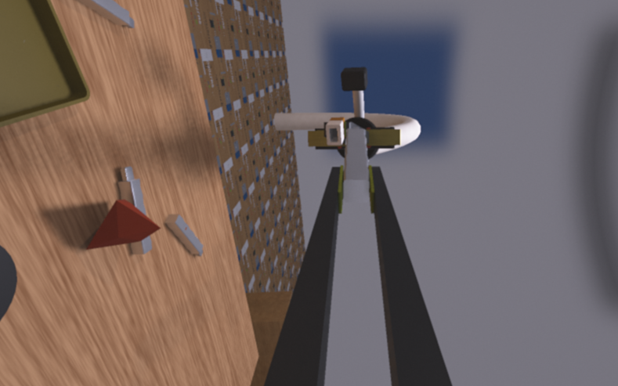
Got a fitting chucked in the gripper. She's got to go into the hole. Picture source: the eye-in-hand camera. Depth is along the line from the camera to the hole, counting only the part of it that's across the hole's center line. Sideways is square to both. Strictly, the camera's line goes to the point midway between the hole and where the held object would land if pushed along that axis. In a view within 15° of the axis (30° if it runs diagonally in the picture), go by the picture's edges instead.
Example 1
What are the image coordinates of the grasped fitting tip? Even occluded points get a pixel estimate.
(355, 132)
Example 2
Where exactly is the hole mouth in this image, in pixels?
(333, 135)
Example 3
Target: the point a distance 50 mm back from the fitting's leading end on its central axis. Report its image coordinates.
(355, 162)
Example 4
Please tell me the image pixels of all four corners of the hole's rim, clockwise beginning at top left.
(329, 128), (337, 128), (338, 141), (330, 141)
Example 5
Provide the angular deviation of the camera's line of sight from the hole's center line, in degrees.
18°
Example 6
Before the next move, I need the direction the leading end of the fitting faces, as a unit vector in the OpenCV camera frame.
[-0.02, -0.46, 0.89]
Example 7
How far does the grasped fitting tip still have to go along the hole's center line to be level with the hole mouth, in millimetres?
0.4 mm
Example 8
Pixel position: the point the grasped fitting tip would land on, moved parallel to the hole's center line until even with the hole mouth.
(355, 131)
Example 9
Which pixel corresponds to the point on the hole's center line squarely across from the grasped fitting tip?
(333, 135)
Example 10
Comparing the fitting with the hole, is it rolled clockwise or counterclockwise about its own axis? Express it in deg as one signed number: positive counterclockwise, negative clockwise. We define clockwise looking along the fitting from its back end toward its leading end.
-5
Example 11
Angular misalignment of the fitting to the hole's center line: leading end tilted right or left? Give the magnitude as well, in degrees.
left, 6°
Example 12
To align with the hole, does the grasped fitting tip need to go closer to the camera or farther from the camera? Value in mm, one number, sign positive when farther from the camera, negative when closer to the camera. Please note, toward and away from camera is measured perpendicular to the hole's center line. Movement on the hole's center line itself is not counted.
8.4
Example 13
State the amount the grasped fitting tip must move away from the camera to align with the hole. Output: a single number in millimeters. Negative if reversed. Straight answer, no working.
8.4
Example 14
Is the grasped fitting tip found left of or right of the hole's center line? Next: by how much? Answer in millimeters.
right, 12.8 mm
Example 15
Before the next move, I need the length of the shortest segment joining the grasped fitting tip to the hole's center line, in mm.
15.3 mm
